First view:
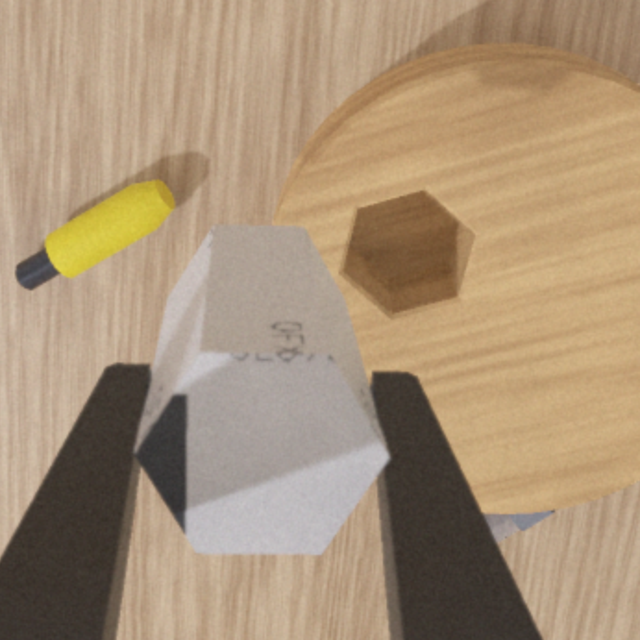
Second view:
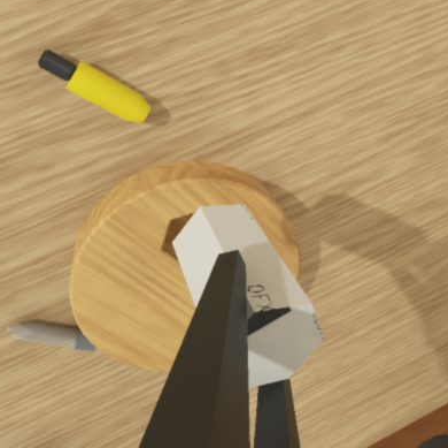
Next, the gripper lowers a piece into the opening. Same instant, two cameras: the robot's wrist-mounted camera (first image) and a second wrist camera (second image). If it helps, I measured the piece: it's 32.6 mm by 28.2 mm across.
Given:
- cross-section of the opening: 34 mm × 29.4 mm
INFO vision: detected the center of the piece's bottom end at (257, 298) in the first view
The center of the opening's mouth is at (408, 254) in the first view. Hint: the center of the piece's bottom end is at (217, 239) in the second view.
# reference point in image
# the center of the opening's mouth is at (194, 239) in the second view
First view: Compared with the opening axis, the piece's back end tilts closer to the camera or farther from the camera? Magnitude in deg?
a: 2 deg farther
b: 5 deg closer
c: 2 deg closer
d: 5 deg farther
c

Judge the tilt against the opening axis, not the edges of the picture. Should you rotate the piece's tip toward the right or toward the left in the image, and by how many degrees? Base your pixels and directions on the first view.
Toward the right, 6°

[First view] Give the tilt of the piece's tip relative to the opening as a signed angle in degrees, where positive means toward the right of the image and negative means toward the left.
-6°

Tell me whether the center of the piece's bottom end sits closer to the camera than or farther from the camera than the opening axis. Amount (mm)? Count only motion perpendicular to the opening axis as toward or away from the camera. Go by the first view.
14 mm closer

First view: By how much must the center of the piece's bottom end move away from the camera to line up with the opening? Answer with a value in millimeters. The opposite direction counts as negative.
+14

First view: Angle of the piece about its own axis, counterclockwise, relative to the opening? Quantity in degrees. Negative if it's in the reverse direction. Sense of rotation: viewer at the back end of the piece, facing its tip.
-20

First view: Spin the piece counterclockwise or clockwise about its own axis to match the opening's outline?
counterclockwise
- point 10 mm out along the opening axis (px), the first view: (411, 271)
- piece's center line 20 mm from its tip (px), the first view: (258, 348)
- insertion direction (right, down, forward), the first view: [0.08, -0.24, 0.97]
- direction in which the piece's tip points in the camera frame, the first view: [-0.02, -0.20, 0.98]
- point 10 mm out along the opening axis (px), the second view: (198, 250)
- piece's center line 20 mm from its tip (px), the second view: (235, 275)
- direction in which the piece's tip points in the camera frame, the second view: [-0.37, -0.45, 0.81]
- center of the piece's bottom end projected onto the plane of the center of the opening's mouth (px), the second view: (191, 177)
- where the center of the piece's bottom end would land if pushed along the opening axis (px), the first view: (278, 198)
